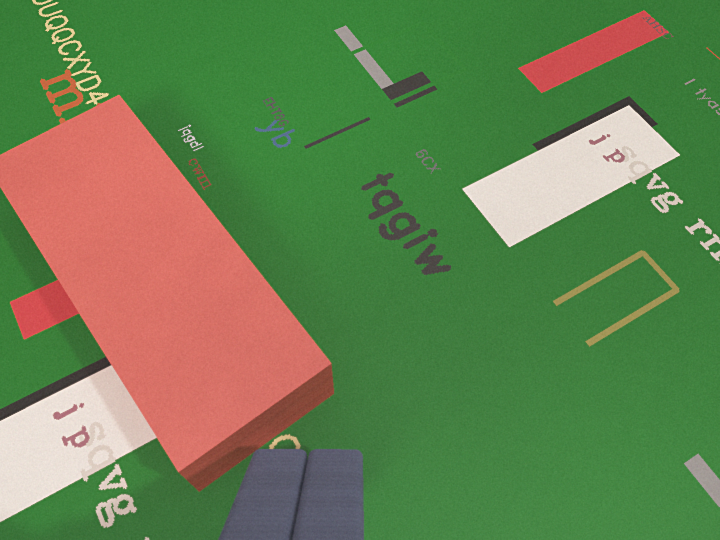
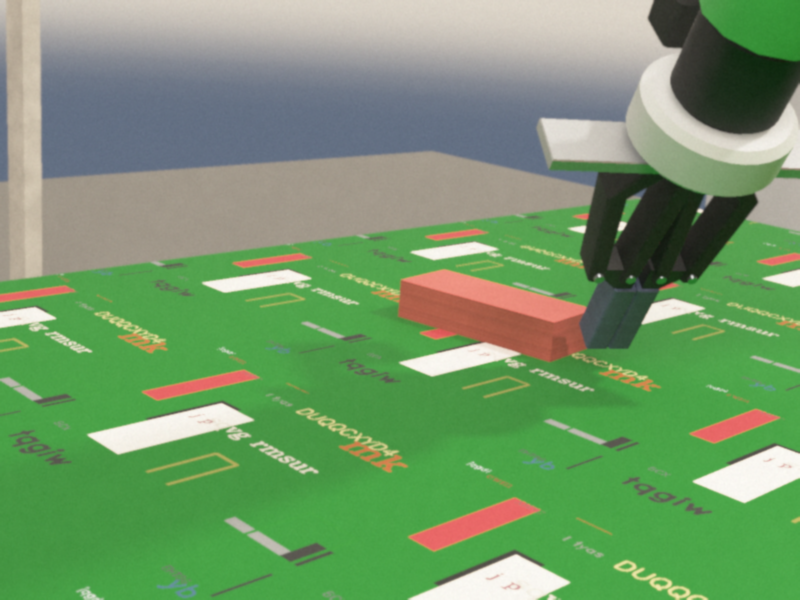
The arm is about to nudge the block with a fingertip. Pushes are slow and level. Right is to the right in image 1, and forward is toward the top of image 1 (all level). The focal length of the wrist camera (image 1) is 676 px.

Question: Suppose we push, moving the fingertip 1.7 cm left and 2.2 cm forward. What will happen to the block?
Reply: It slides along with almost no turn.
